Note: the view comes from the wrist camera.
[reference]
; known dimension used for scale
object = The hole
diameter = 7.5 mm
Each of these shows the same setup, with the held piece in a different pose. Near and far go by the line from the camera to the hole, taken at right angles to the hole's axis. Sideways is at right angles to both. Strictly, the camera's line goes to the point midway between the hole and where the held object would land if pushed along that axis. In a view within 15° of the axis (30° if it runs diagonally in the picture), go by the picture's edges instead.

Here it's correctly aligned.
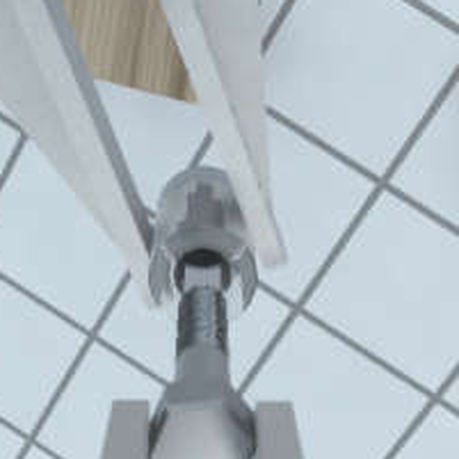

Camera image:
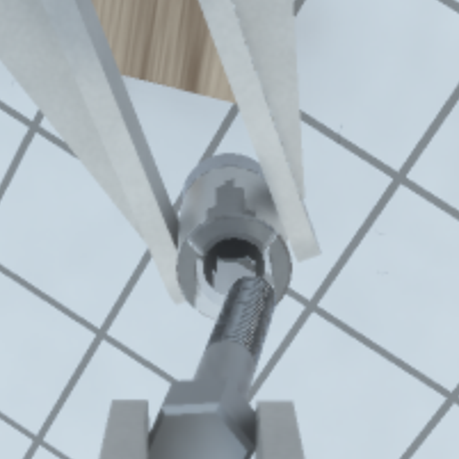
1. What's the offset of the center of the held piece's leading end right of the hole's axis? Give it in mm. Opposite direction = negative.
1.9
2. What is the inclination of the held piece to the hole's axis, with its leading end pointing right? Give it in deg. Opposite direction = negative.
10
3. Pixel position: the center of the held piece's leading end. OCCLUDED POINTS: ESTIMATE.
(252, 298)

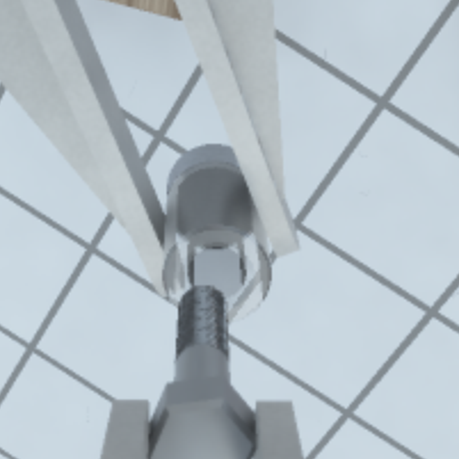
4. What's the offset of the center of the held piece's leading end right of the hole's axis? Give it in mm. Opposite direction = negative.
-1.9
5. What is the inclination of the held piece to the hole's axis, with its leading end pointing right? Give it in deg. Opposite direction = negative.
0
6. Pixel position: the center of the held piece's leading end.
(202, 307)

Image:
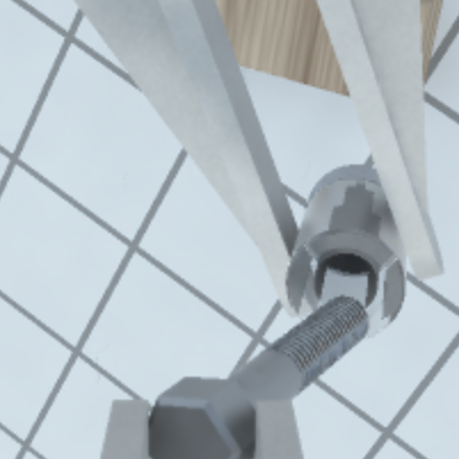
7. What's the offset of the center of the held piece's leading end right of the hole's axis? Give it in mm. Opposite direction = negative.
0.7
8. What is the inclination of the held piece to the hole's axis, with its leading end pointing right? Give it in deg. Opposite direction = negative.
20
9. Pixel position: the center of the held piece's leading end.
(346, 319)

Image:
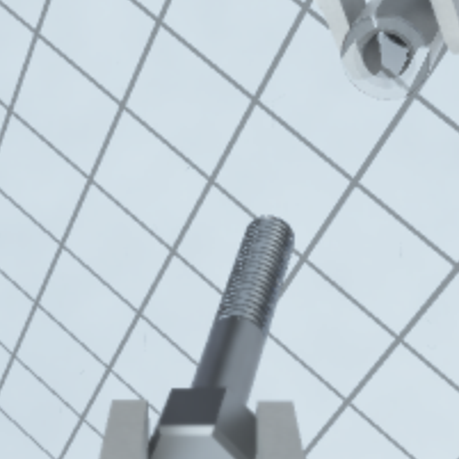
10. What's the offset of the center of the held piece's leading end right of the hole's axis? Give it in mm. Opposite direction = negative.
-0.7
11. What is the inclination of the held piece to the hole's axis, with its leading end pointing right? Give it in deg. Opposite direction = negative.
-8
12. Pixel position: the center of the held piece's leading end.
(270, 235)

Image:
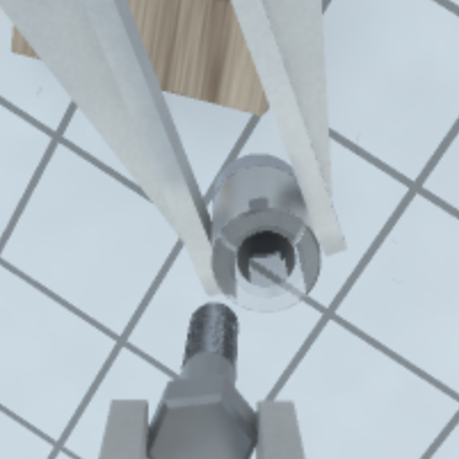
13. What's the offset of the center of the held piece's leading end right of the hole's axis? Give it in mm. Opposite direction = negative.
-6.9
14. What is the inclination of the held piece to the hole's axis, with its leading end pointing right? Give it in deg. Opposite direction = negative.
2
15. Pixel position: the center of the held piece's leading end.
(214, 325)

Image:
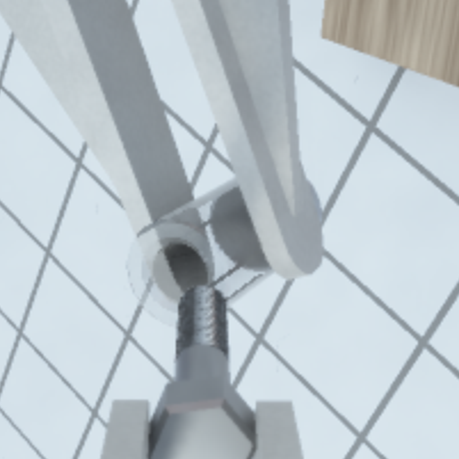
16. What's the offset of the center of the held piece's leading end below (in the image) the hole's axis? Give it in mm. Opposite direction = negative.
5.0
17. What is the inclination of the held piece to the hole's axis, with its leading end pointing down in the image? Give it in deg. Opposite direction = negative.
-15
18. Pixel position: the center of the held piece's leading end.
(202, 307)

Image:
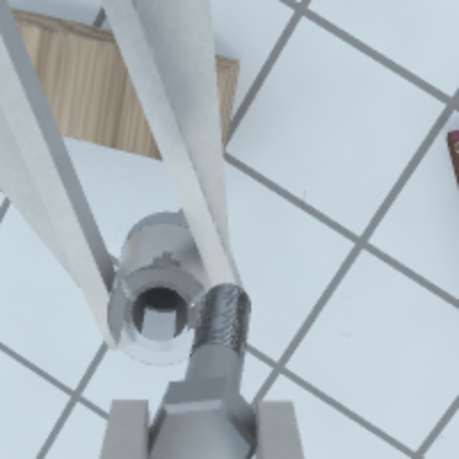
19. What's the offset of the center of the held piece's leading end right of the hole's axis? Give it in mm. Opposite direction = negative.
8.3
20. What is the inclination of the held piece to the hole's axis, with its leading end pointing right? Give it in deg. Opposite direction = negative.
5
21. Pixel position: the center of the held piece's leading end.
(226, 305)
